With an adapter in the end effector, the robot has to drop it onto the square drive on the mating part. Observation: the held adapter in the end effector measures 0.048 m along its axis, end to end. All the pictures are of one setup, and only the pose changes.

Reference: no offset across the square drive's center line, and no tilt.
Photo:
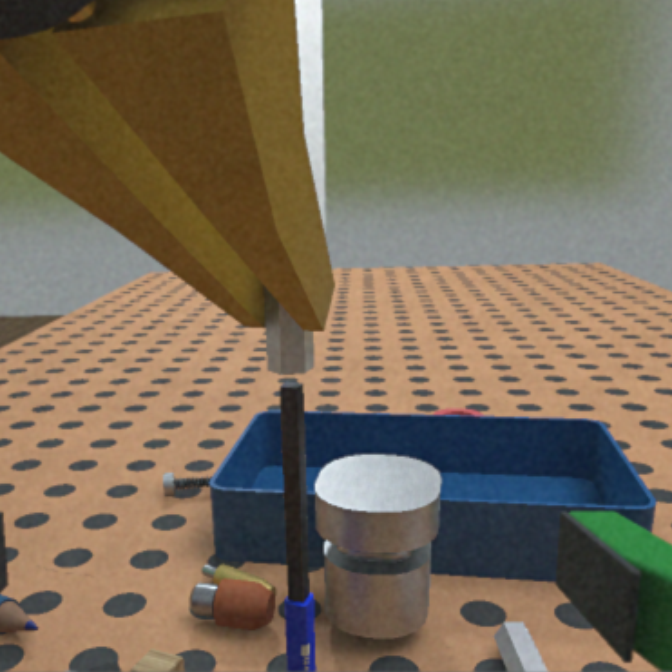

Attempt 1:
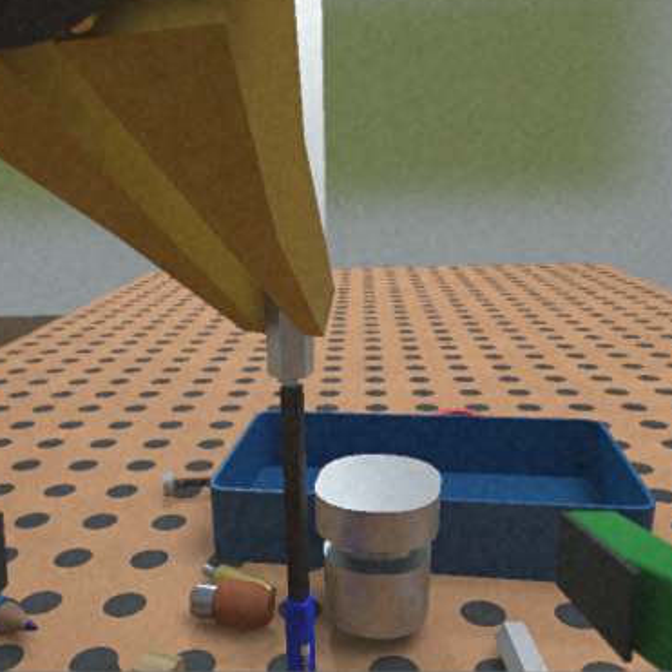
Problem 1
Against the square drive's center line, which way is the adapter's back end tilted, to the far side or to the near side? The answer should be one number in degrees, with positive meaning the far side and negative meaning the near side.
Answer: 0
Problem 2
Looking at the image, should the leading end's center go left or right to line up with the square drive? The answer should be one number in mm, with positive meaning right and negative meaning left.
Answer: 0.0
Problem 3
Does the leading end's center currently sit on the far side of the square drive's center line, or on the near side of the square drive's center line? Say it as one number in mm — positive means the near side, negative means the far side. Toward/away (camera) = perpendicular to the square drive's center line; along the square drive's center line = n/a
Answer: -0.1
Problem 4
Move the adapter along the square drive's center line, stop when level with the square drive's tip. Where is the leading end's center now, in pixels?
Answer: [291, 384]
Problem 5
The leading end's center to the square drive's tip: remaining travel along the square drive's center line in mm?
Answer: 3.7 mm

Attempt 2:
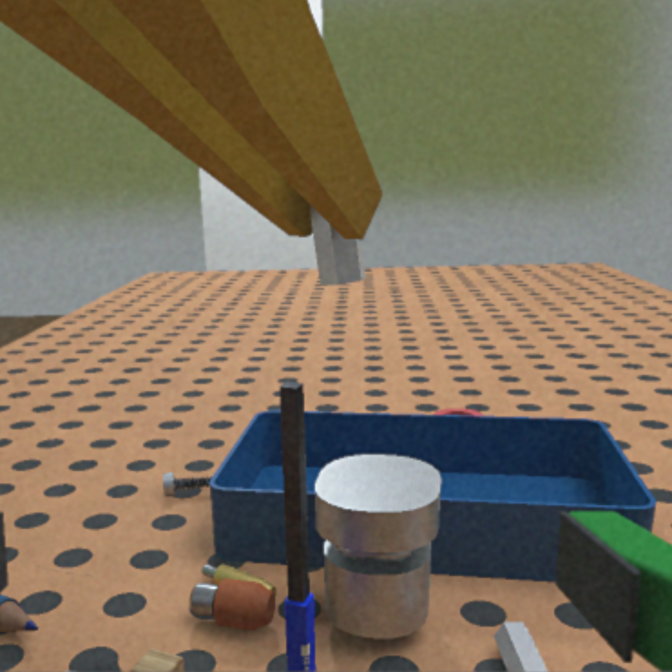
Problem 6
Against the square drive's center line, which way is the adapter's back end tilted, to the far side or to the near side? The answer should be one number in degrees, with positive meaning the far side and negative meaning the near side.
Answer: 2
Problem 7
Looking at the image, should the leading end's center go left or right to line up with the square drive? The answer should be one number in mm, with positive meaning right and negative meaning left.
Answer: -17.7
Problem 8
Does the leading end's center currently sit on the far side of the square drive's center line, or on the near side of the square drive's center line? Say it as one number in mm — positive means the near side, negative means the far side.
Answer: -6.1
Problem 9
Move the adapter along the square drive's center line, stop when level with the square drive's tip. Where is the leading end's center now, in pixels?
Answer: [344, 378]
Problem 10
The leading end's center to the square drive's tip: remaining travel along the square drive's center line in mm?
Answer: 32.7 mm

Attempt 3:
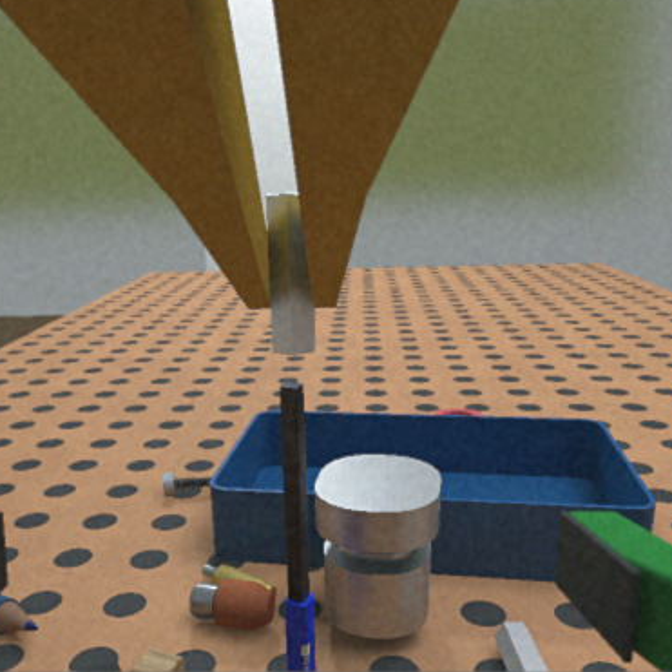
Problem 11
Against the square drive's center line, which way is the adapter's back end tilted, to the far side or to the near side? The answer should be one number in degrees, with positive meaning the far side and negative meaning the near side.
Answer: 0
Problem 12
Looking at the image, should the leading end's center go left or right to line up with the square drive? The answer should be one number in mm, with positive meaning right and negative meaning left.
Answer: -1.4
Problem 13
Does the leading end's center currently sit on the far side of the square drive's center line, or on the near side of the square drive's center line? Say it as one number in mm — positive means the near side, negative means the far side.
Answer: 1.6
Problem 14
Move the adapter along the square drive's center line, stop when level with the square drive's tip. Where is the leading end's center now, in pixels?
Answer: [295, 386]
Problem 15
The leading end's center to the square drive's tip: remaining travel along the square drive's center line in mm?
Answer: 12.4 mm

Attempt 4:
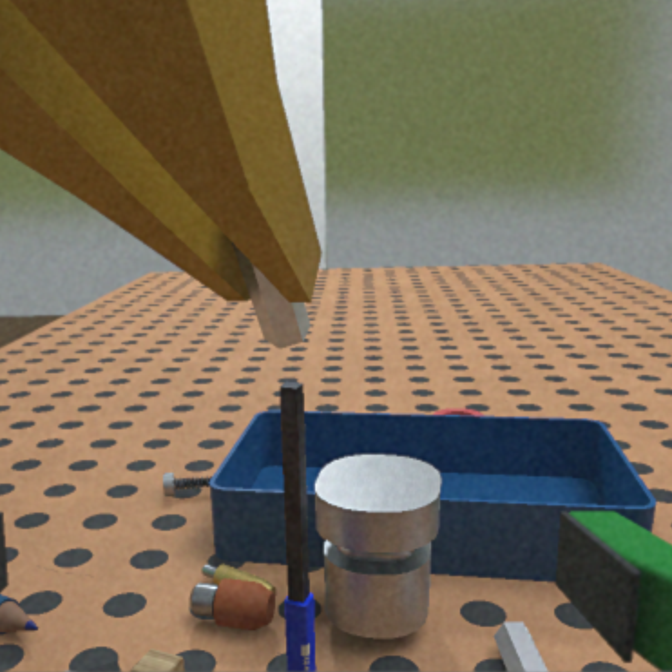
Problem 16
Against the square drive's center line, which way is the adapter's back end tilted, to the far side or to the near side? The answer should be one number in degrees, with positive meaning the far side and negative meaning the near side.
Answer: -27
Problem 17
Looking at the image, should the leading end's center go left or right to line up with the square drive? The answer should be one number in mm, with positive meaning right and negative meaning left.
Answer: 0.6
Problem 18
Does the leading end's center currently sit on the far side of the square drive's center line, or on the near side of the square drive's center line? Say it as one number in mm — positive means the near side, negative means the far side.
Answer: 1.5
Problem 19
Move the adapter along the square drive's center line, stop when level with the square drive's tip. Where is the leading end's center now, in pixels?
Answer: [289, 386]
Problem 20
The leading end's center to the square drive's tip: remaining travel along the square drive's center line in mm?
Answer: 17.9 mm

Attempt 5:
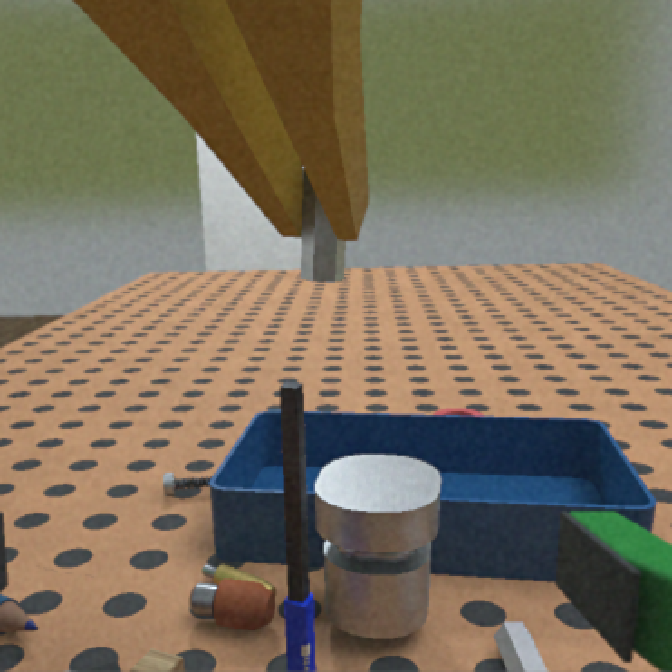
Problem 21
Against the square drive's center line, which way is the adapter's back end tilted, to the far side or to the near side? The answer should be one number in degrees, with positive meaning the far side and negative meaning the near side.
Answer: 2
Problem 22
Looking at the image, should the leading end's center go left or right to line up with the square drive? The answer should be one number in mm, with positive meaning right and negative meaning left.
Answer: -11.6
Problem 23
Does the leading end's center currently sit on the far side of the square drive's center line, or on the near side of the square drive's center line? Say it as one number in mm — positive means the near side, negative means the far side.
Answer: -29.1
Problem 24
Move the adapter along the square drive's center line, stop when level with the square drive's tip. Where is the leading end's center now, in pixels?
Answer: [323, 361]
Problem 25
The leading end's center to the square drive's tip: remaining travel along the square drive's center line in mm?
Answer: 30.1 mm

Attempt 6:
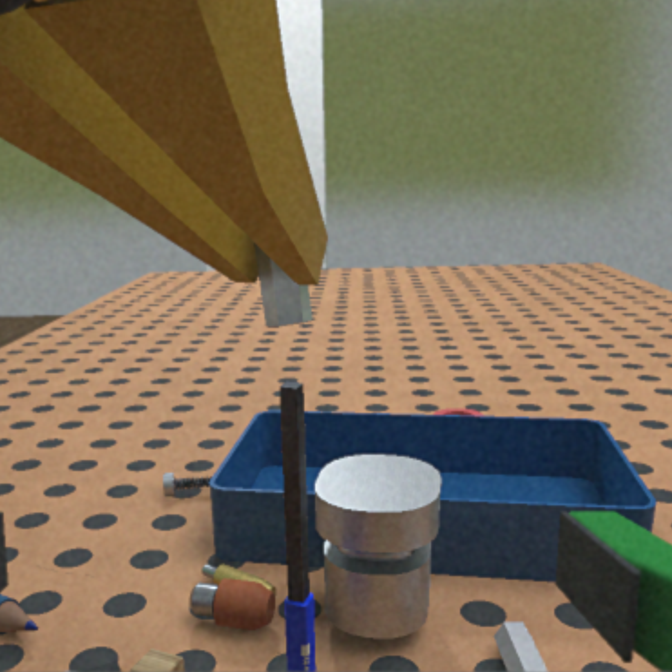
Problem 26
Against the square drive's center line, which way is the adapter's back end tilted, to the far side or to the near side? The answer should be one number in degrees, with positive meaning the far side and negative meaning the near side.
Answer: 8
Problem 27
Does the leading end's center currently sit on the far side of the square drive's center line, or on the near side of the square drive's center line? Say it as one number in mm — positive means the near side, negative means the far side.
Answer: -3.5
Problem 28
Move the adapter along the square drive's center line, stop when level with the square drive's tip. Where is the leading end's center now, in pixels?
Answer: [291, 381]
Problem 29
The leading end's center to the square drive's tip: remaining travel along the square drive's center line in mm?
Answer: 19.9 mm

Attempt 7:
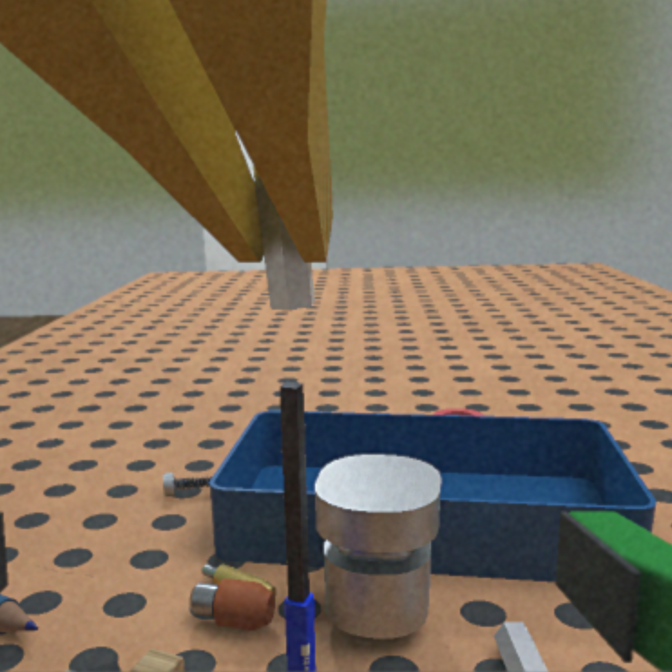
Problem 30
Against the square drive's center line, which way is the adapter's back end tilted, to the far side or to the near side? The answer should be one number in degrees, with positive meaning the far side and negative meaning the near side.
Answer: -2
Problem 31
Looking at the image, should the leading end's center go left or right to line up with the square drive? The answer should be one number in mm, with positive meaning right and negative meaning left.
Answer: -1.4
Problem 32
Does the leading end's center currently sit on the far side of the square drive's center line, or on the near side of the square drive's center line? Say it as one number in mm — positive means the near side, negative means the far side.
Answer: -3.2
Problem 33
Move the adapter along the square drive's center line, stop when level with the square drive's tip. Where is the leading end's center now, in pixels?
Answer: [295, 382]
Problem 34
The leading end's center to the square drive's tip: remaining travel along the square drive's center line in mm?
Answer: 26.1 mm
